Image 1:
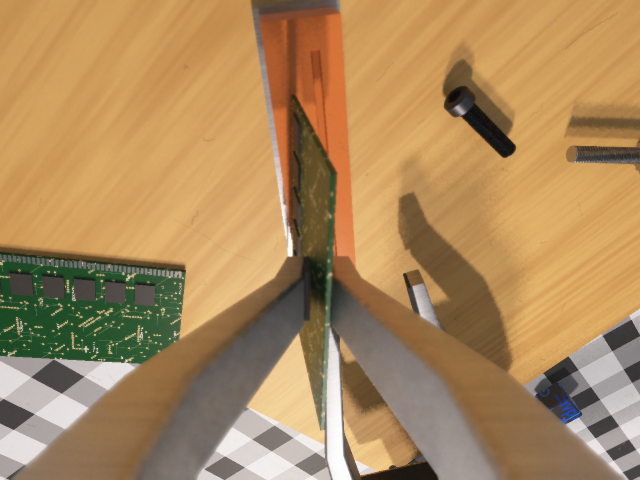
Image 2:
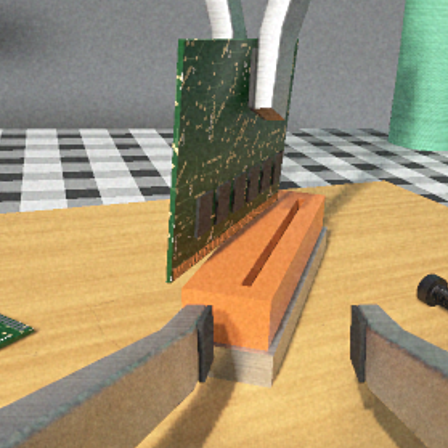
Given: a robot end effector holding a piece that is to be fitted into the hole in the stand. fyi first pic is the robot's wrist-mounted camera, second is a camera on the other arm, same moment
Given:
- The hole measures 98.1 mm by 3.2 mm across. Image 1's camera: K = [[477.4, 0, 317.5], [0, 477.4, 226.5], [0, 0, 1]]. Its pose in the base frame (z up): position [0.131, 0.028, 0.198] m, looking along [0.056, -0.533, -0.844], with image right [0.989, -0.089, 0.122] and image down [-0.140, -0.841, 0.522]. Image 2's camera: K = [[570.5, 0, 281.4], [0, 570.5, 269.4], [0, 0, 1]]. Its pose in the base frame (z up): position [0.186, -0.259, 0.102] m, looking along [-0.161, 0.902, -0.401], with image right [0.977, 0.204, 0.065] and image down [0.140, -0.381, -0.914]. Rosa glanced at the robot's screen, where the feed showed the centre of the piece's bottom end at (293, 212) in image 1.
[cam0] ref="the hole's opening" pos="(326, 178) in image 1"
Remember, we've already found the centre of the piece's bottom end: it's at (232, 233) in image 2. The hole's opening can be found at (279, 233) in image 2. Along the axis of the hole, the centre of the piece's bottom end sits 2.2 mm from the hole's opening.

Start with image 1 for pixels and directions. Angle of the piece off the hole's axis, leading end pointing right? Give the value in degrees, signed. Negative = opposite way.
-4

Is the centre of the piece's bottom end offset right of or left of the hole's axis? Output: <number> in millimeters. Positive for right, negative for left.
-16.0

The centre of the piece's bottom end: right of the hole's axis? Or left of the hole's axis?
left

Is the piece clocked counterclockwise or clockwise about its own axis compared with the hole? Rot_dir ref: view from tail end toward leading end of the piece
clockwise

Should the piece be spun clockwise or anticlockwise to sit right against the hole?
anticlockwise

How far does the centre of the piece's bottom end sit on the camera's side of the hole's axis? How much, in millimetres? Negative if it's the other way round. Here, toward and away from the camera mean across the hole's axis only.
-10.7

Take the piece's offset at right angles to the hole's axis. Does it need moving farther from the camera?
No.
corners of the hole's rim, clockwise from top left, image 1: (310, 54), (320, 52), (338, 273), (331, 274)
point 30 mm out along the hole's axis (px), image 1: (338, 216)
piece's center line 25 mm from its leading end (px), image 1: (303, 246)
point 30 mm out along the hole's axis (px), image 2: (284, 155)
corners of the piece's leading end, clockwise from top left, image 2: (169, 279), (272, 200), (275, 201), (174, 281)
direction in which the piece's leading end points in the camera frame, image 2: [-0.13, 0.90, 0.42]
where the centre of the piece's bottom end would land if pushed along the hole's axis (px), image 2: (232, 238)
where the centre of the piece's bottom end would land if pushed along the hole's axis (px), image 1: (293, 210)

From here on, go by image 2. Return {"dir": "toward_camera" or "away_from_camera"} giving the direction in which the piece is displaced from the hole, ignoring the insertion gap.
{"dir": "toward_camera"}

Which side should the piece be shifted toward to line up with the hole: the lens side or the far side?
the far side
